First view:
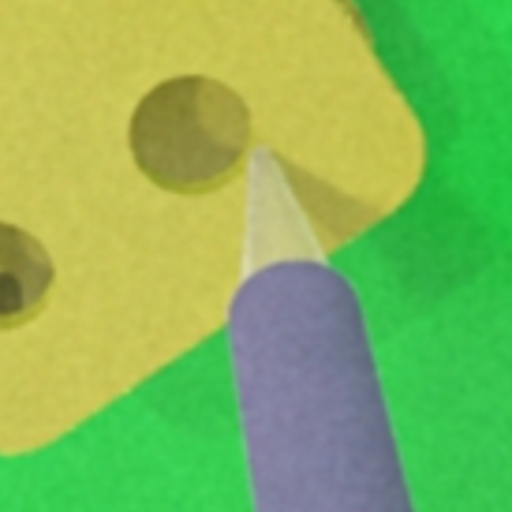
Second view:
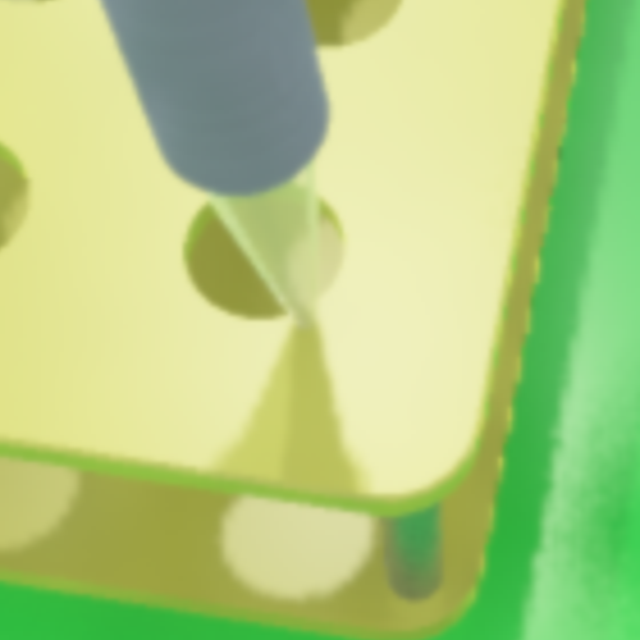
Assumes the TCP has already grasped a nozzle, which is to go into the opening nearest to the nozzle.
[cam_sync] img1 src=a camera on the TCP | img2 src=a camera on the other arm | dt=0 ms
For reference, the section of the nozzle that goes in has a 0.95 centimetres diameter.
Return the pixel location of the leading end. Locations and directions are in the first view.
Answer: (261, 154)
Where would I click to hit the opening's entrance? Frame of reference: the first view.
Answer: (192, 136)
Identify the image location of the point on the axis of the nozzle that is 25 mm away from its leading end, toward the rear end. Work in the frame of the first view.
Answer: (287, 285)
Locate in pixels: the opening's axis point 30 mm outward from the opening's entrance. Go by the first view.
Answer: (229, 279)
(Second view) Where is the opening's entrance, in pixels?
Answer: (264, 247)
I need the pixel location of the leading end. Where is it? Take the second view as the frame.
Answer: (306, 317)
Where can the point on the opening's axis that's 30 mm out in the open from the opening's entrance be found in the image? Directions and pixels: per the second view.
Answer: (227, 38)
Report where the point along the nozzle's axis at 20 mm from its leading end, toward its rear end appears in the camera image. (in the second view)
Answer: (266, 194)
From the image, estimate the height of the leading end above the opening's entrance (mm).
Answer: 0.2
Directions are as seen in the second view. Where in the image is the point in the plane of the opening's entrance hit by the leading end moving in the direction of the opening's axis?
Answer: (306, 319)
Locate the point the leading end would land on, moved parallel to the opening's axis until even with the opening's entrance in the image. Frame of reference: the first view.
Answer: (260, 153)
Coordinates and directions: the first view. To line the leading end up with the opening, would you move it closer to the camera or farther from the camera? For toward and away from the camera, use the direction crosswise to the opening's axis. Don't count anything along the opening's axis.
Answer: closer
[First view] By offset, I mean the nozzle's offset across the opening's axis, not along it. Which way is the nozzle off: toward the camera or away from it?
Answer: Away from the camera, 3.6 mm.
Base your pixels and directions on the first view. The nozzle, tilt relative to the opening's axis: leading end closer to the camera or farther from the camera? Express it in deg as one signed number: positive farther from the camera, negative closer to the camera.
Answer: -3
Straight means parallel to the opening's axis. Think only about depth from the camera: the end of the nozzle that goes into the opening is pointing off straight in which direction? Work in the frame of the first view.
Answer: Toward the camera
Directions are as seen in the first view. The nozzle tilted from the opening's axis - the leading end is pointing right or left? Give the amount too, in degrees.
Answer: 3 degrees right
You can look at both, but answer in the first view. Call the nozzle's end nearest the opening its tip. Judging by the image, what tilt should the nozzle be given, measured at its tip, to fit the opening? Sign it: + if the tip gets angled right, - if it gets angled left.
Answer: -3°
